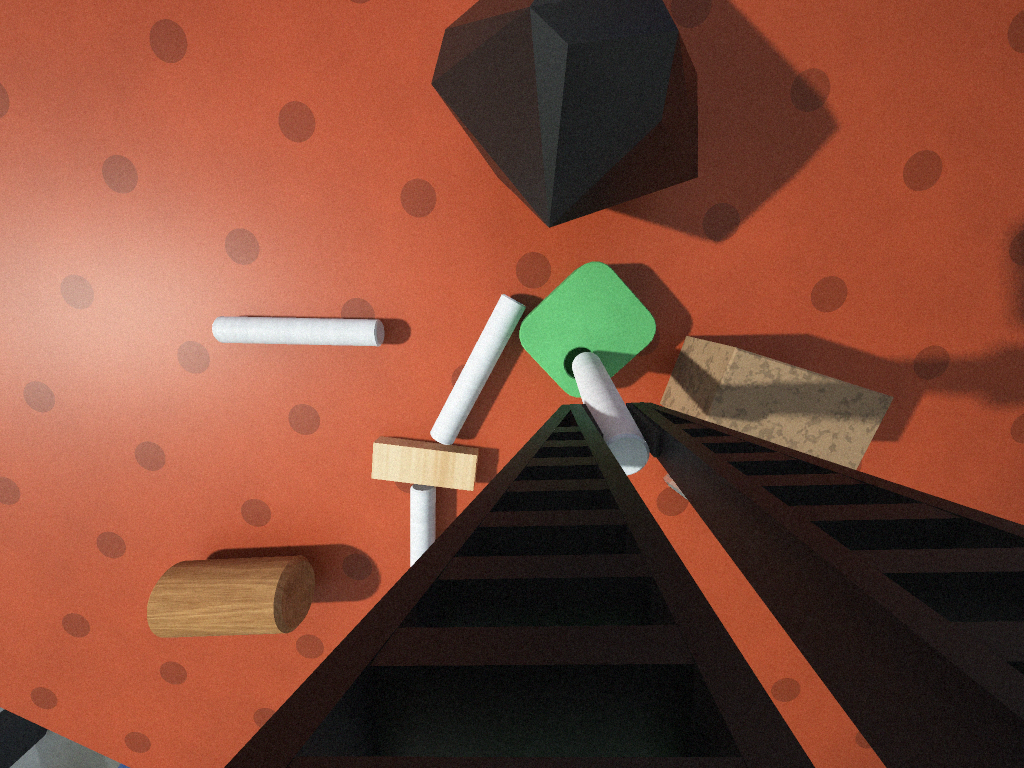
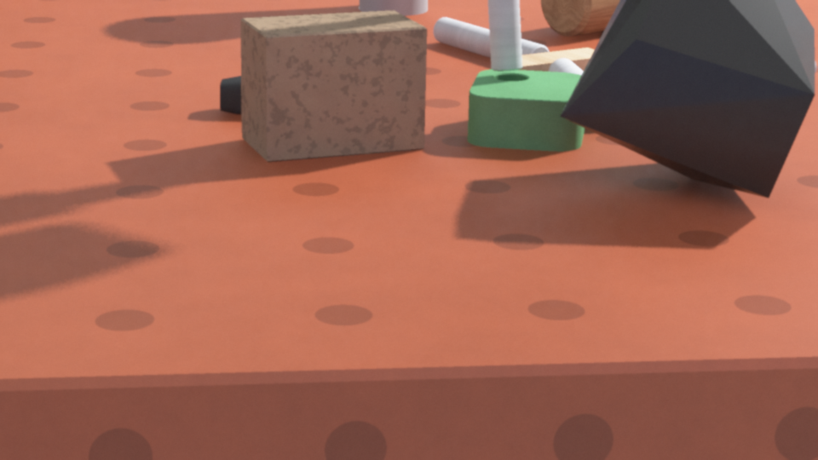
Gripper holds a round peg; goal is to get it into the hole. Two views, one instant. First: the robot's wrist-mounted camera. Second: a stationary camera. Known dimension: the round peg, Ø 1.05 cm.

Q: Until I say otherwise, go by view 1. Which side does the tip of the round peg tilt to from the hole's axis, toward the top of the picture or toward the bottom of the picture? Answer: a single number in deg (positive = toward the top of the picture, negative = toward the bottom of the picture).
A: +8.6
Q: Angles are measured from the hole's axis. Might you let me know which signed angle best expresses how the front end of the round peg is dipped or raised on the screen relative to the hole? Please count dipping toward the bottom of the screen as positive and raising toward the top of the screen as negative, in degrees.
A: -8.6°
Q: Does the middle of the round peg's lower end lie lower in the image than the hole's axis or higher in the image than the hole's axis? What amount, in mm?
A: 0.2 mm lower
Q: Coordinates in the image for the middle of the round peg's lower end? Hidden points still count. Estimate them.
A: (586, 365)
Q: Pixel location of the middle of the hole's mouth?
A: (580, 363)
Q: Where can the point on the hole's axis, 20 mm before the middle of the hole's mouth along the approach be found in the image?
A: (589, 373)
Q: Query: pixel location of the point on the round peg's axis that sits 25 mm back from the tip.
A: (597, 390)
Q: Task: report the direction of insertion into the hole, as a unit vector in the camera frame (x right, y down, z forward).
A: [0.03, -0.20, 0.98]
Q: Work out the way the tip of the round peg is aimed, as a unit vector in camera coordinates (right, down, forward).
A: [0.04, -0.35, 0.94]
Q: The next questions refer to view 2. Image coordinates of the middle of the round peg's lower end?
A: (507, 69)
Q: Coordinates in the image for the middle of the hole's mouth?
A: (510, 76)
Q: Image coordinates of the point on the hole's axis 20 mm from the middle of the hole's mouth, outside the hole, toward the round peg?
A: (513, 18)
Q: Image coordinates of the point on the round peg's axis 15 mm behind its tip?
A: (504, 24)
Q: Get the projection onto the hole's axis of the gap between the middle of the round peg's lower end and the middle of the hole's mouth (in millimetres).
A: 2.6
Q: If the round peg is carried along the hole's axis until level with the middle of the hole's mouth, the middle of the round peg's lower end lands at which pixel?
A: (506, 77)
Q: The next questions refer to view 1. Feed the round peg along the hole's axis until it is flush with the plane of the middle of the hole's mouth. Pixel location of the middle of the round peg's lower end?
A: (585, 364)
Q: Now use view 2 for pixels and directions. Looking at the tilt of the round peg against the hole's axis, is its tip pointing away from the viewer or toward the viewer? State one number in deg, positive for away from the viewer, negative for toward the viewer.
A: -6.8
